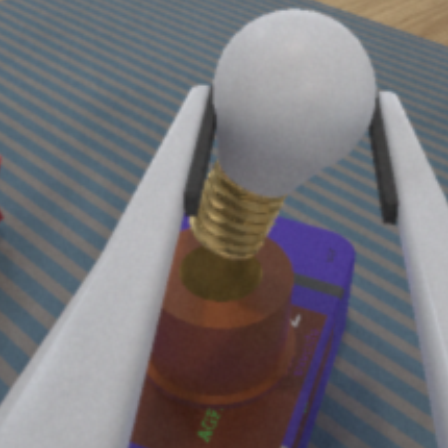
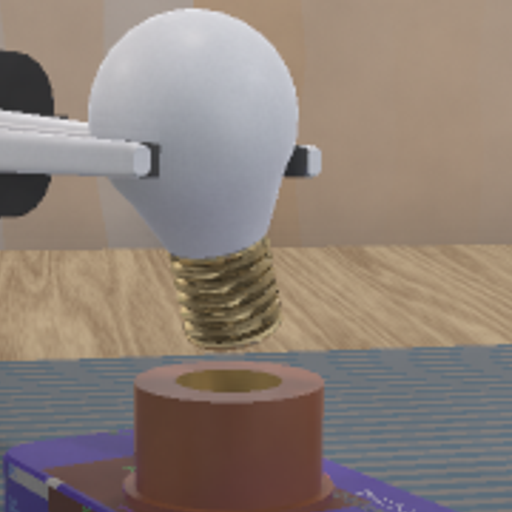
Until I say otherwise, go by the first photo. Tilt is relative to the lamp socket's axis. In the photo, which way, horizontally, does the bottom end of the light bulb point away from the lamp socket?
Left
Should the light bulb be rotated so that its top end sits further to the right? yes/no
no
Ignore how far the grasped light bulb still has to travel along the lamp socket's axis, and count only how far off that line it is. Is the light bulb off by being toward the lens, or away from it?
Away from the lens, 1.2 mm.
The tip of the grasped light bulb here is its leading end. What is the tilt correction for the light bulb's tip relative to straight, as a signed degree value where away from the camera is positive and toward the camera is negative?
+2°
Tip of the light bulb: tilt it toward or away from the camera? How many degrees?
Away, 2°
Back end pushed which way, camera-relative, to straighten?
Toward the camera.
